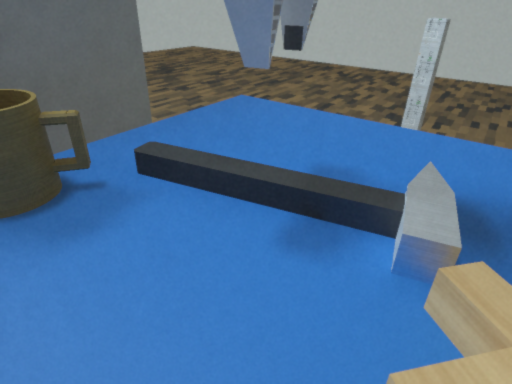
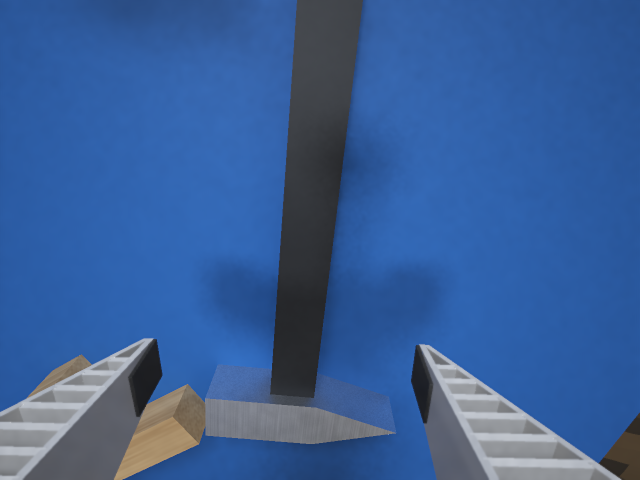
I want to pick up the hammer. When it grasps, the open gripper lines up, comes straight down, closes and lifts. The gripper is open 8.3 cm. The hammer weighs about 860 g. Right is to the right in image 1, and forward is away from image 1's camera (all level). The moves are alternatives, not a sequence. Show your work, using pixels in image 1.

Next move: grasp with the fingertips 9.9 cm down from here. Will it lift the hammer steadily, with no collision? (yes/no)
Open fingertips: [254, 206] and [284, 162]
Their height above the table: 1.7 cm
Way in: clear.
The fingers overlap it by 0.6 cm from their tips.
Width at the pads: 2.9 cm
Once gripped, the pads press on it head-on.
Weight: about 860 g
Center of mass: [401, 214], 10.5 cm horizontally from the middle of where it's gripped
That's more twist than the pads can resist.
Answer: no

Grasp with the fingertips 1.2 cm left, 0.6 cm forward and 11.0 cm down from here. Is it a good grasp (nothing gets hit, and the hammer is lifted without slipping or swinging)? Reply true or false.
Open fingertips: [239, 214] and [270, 170]
Their height above the table: 0.6 cm
Way in: clear.
The fingers overlap it by 1.8 cm from their tips.
Width at the pads: 2.9 cm
Once gripped, the pads press on it head-on.
Weight: about 860 g
Center of mass: [401, 214], 11.8 cm horizontally from the middle of where it's gripped
That's more twist than the pads can resist.
Answer: false
